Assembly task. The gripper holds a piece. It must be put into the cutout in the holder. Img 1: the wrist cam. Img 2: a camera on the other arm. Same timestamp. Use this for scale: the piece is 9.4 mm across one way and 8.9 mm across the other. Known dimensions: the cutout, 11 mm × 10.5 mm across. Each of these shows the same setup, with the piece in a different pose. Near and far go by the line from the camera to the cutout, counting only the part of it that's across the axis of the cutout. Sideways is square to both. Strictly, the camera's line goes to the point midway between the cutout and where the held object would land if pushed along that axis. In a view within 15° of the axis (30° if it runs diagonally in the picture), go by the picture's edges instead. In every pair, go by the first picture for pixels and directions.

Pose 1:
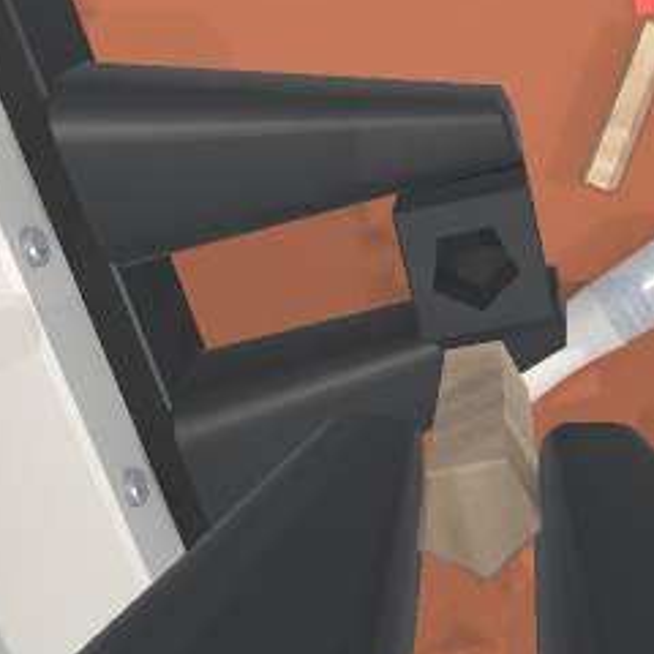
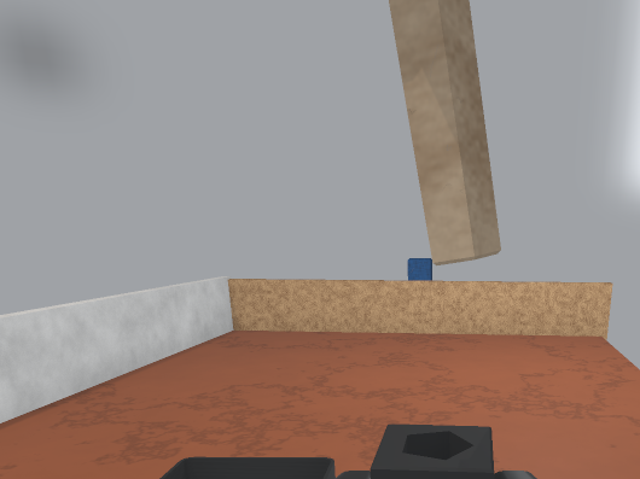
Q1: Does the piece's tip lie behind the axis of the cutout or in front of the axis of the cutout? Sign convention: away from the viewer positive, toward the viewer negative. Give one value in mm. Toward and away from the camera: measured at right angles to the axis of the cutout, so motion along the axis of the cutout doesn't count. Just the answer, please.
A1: 3.6

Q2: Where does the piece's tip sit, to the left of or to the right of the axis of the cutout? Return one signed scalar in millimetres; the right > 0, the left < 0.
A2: 1.2

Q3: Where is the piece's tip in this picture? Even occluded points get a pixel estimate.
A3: (480, 381)

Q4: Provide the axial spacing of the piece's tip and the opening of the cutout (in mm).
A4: 26.7 mm

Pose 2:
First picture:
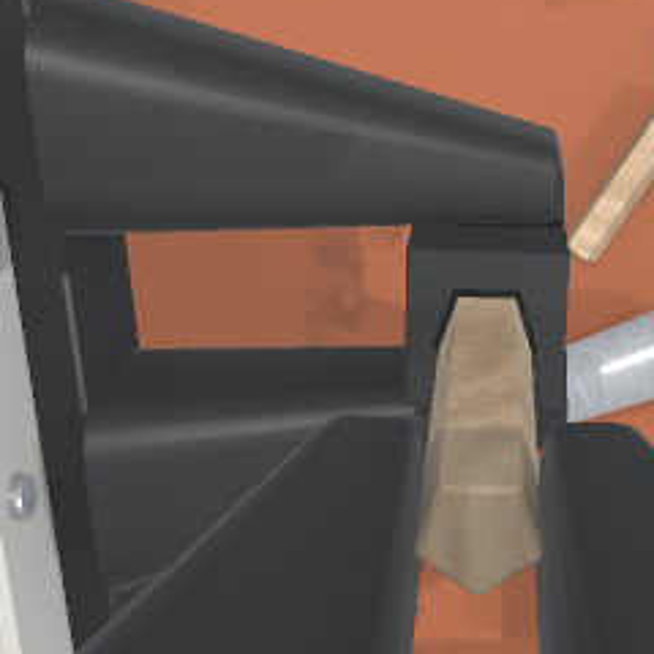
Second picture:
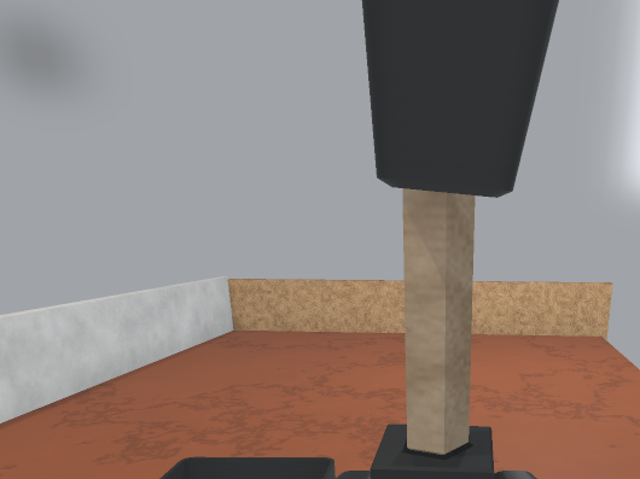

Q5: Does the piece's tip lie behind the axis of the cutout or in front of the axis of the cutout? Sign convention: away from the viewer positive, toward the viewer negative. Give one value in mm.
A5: 0.0

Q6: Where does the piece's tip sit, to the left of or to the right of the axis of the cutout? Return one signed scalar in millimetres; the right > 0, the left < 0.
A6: 0.0

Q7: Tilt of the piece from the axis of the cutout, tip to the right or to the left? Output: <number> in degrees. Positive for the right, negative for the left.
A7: 0

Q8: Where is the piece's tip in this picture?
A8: (485, 333)

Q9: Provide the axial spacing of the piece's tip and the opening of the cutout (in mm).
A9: 0.2 mm

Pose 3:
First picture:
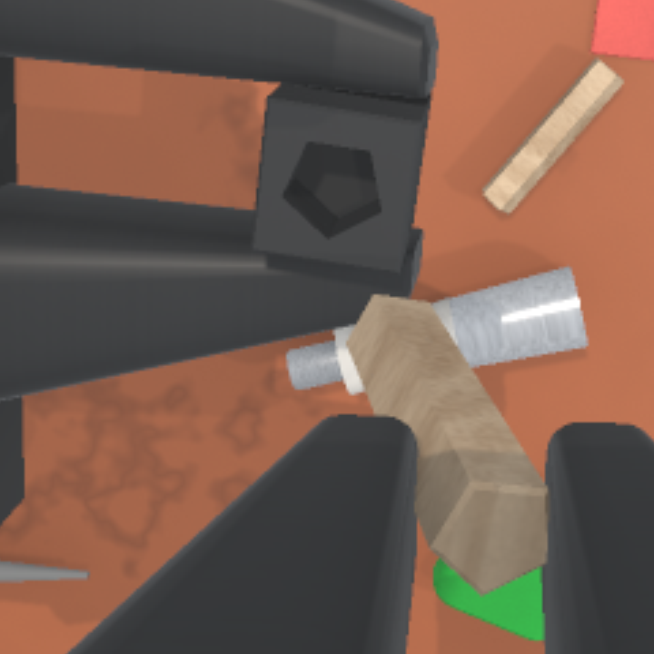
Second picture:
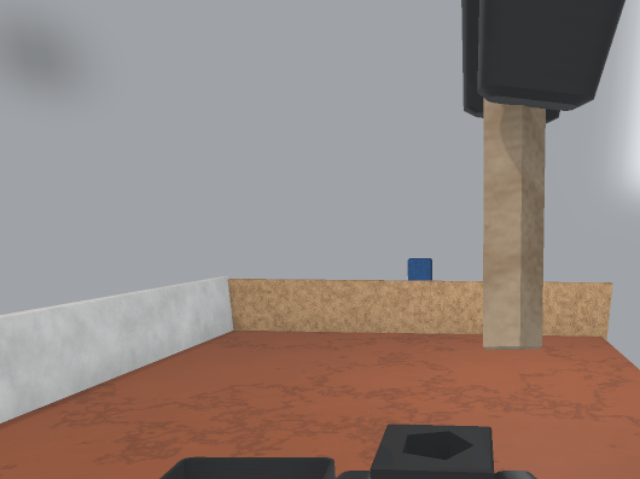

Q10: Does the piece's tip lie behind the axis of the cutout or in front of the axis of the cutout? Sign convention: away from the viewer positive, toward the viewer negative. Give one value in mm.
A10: 8.6

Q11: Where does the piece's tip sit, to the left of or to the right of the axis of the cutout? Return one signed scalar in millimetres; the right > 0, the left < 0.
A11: 11.3

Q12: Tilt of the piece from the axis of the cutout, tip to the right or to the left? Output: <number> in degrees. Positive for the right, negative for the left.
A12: -14

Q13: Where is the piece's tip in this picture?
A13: (392, 333)

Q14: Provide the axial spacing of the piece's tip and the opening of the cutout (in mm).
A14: 12.5 mm
